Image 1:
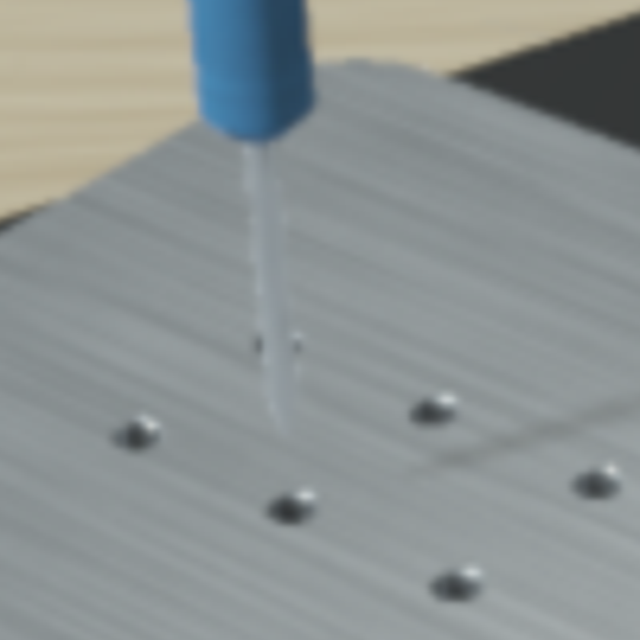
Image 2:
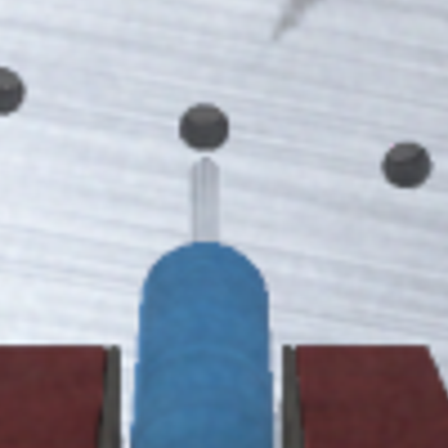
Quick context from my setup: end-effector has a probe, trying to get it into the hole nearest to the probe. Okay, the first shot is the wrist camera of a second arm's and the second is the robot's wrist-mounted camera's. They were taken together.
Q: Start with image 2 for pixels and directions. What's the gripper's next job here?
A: It's lined up and straight, so push it straight in.

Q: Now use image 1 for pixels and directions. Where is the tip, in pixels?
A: (286, 434)

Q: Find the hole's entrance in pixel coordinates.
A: (292, 508)

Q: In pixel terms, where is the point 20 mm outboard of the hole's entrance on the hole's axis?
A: (274, 293)

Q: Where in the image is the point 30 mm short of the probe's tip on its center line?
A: (256, 95)

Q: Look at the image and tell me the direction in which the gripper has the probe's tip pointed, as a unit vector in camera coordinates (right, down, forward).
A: [0.04, 0.81, 0.59]

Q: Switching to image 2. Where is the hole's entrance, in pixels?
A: (204, 128)

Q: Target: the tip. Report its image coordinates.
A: (205, 157)

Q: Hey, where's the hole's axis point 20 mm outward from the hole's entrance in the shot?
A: (205, 214)

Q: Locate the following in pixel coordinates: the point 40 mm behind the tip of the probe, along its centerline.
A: (203, 366)

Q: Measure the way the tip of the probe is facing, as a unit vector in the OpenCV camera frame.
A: [0.01, -0.43, 0.90]

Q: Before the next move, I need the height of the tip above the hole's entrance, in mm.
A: 7 mm

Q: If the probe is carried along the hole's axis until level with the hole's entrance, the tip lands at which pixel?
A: (205, 129)

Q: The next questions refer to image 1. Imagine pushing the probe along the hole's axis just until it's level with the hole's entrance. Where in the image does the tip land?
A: (292, 509)

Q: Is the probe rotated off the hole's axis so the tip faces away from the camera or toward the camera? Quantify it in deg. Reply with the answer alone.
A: 0°

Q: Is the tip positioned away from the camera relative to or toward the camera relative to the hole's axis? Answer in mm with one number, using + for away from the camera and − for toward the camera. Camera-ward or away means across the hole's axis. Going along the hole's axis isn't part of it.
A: 0
